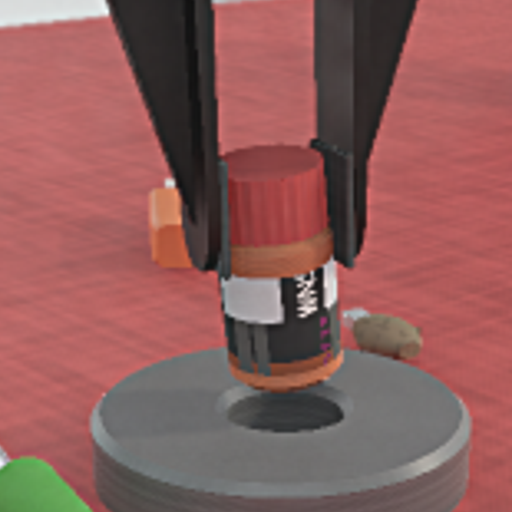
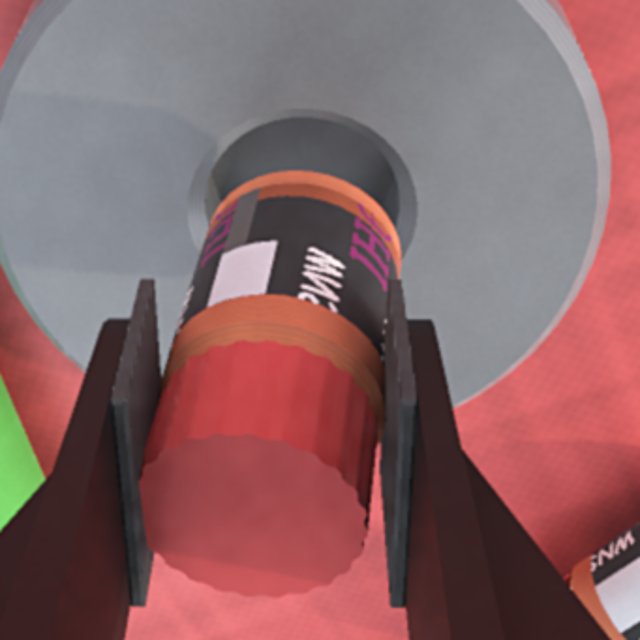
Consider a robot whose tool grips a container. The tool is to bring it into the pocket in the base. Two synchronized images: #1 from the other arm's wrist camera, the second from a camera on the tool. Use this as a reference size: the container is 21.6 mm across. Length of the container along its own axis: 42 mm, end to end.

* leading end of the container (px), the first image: [286, 371]
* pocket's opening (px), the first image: [285, 404]
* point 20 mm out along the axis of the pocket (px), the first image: [285, 306]
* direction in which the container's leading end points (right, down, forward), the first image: [0.07, 0.87, 0.49]
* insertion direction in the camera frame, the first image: [-0.02, 0.91, 0.42]
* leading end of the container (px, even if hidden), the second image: [305, 245]
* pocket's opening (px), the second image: [302, 214]
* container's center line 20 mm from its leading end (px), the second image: [281, 359]
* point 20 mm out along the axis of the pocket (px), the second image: [301, 314]
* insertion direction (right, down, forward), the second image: [0.01, -0.61, 0.79]
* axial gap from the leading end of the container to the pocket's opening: 7 mm
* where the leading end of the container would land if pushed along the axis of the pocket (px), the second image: [305, 214]
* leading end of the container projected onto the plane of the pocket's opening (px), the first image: [286, 404]
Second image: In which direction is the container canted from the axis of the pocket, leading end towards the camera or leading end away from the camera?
towards
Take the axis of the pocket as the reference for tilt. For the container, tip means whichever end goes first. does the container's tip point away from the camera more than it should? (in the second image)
no
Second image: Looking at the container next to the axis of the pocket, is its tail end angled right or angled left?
left
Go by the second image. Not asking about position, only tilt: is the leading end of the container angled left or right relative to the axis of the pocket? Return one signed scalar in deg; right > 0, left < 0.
6
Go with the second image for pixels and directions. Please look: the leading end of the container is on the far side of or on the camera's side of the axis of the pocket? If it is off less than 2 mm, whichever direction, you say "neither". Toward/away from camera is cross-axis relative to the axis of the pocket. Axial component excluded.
neither
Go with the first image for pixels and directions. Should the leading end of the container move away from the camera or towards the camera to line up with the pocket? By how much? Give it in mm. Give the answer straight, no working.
0 mm
